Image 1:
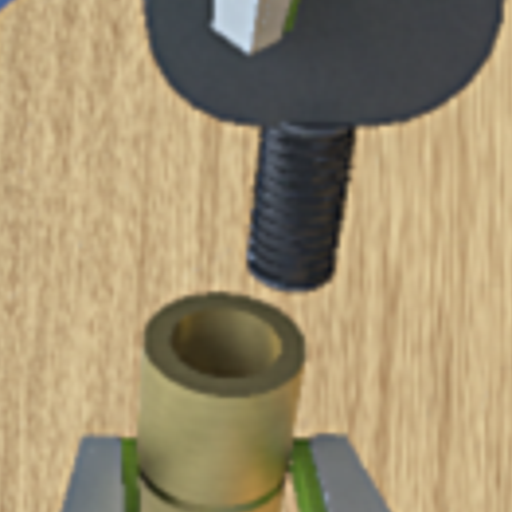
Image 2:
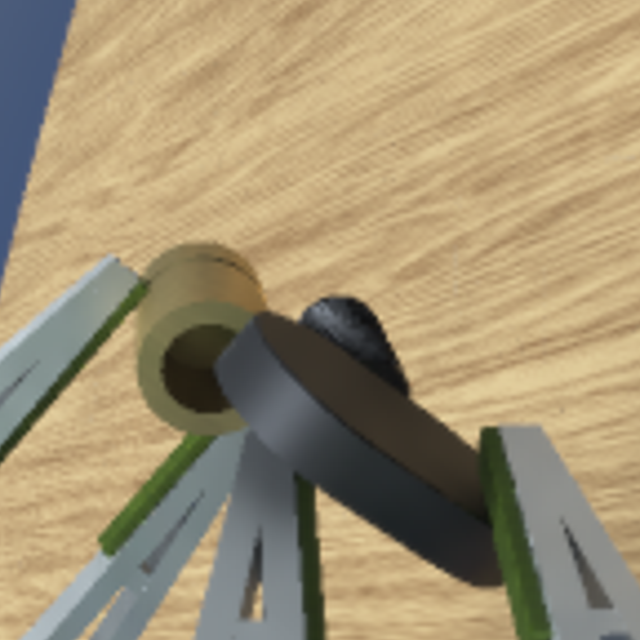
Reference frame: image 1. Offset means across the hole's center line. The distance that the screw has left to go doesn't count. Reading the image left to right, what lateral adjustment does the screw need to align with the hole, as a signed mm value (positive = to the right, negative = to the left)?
-5.7 mm
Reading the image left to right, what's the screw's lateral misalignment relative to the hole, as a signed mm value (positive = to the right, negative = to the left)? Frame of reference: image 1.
+5.7 mm
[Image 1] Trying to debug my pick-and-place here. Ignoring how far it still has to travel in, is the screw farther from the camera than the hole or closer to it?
Farther
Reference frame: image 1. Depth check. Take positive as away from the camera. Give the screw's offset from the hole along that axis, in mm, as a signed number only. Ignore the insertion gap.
+13.5
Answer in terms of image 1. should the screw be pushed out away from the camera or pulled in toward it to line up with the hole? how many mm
pulled in toward the camera, 13.5 mm
